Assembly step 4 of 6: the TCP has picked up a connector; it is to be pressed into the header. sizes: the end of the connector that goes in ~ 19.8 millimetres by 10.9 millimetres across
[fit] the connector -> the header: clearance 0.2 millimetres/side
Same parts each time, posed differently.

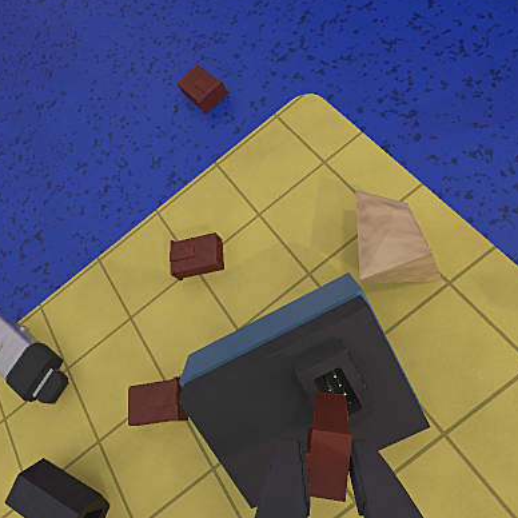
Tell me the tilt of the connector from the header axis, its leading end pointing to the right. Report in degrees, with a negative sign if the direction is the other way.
6.6

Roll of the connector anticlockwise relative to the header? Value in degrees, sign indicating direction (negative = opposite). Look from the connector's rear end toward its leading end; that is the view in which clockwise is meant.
-31.8

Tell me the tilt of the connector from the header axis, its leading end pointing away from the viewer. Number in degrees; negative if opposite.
9.2

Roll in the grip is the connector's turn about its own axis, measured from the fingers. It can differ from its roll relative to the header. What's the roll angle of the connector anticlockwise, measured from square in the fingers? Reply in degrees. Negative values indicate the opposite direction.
-3.6

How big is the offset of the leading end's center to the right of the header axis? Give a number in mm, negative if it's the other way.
-6

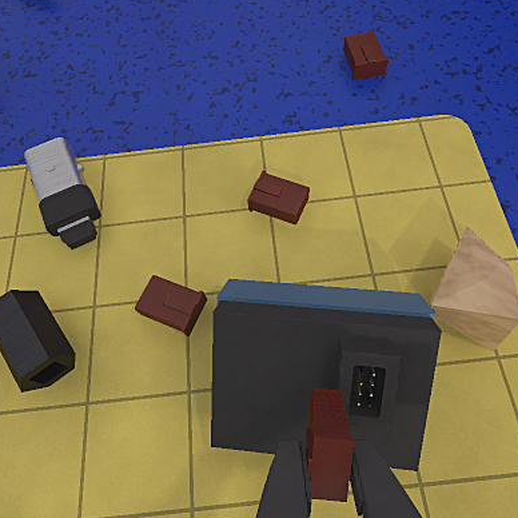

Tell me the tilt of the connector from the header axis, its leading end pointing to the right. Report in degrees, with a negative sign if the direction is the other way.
-2.0

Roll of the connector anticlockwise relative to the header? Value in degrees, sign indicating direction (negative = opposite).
0.1

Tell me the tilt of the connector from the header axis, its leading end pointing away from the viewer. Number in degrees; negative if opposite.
-0.7

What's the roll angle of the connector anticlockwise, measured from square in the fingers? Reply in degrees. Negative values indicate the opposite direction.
-2.4

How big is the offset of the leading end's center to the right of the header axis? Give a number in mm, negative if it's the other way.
-16

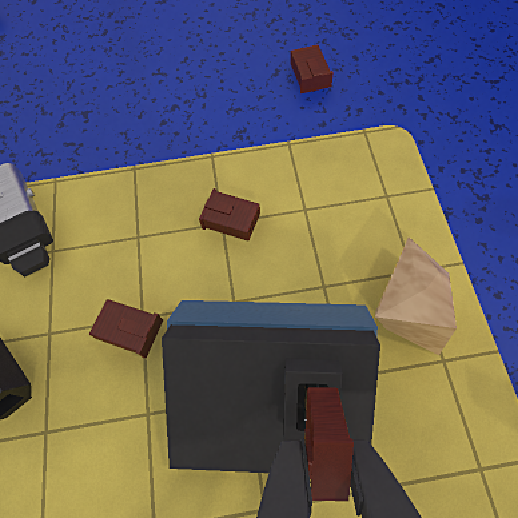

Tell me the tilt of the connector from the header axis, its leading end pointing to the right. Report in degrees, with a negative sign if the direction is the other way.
-0.8

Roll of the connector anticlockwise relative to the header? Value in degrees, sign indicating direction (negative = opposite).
0.4

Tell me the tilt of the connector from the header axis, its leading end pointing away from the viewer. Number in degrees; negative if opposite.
-3.0

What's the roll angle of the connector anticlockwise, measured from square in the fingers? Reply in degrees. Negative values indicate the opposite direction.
0.2

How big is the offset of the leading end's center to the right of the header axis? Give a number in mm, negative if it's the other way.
3

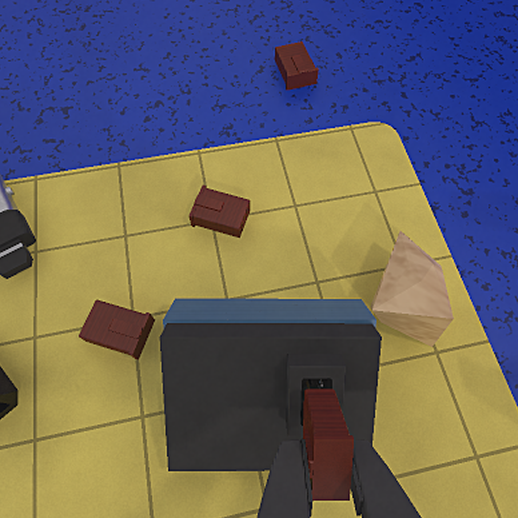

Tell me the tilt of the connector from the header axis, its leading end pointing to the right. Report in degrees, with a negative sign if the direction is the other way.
0.1

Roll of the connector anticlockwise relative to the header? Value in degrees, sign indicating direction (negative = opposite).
0.0

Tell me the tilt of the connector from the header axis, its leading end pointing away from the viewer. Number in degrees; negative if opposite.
0.0

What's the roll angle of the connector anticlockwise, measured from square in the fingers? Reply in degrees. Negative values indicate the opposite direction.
-0.2

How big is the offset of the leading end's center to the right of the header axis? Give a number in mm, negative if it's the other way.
0

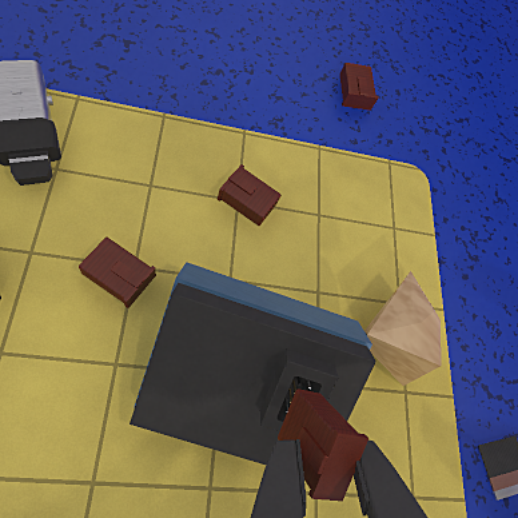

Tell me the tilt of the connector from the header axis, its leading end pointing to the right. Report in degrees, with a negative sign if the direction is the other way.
-19.6

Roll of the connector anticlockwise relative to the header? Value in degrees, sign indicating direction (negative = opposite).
-2.2

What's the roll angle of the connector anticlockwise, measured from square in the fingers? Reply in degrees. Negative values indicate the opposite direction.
-21.8

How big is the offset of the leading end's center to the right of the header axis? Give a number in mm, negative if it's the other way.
-1

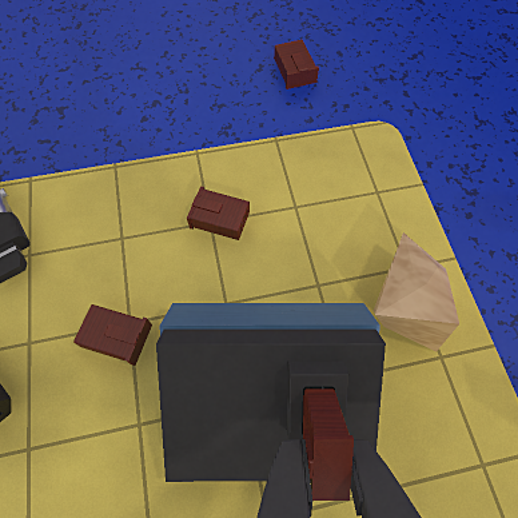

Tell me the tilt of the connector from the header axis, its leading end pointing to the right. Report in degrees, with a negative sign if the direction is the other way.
0.0

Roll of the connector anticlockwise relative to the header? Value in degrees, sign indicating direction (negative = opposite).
0.0

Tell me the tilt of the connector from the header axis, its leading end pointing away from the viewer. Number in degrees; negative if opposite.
0.0

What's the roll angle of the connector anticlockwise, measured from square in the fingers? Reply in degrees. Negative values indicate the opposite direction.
0.0

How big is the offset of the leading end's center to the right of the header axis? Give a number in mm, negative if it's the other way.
0

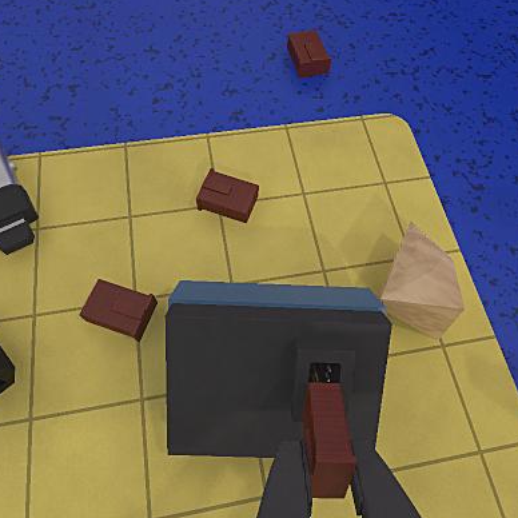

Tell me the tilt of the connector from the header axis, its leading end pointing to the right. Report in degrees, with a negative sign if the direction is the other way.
6.4

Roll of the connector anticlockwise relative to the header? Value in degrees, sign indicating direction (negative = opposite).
0.2

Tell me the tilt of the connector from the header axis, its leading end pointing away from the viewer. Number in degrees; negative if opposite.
-20.5

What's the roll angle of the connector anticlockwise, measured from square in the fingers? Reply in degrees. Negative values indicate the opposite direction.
-2.1

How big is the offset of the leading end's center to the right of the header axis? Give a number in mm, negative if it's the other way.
-2

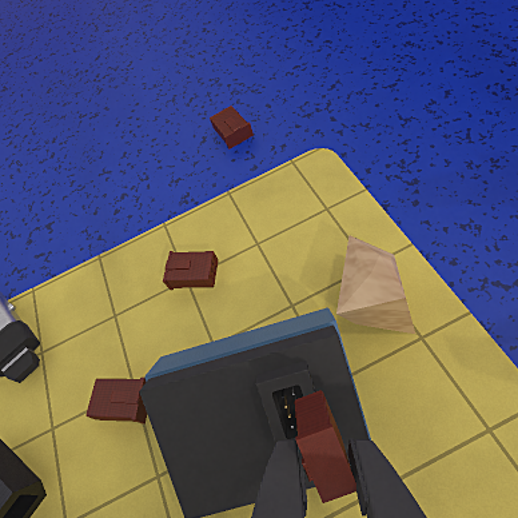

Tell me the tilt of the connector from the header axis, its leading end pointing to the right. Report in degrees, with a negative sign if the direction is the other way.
0.0

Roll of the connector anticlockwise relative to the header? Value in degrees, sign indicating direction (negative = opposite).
5.3

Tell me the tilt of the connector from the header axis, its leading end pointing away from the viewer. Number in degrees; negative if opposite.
0.0

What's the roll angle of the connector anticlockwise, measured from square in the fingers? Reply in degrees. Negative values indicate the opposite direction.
22.5

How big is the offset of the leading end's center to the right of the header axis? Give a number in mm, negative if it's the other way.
9
